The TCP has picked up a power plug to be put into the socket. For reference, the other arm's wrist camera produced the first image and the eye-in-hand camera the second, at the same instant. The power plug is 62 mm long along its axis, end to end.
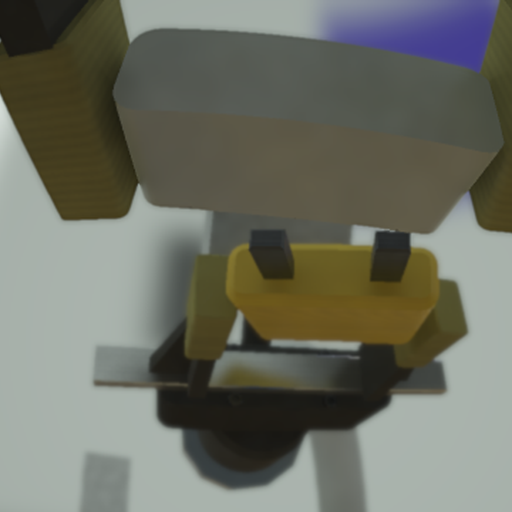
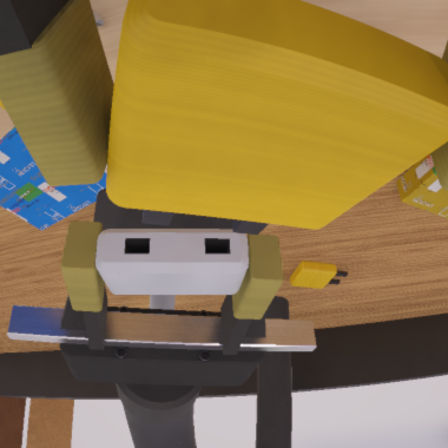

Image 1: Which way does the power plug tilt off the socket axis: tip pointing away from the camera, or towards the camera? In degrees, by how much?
7.7° towards

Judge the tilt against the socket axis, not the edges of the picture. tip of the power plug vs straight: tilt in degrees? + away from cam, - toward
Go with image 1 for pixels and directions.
-7.7°

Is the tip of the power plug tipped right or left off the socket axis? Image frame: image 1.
Left

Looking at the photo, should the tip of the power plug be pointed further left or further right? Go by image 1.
It should be pointed further right.

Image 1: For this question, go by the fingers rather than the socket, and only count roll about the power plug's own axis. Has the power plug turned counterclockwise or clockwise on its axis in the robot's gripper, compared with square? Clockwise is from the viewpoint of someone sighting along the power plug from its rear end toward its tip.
Counterclockwise
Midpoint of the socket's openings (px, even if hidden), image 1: (305, 189)
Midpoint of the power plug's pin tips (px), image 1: (329, 238)
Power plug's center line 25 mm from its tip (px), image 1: (332, 281)
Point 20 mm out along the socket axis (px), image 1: (291, 248)
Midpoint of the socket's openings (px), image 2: (177, 245)
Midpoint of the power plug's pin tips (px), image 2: (201, 221)
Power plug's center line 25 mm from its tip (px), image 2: (232, 174)
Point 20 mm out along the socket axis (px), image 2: (175, 210)
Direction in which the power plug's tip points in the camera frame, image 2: [-0.36, 0.22, 0.91]
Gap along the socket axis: 15 mm
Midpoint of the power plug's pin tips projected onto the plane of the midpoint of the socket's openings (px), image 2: (199, 246)
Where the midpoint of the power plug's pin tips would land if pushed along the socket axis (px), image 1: (346, 194)
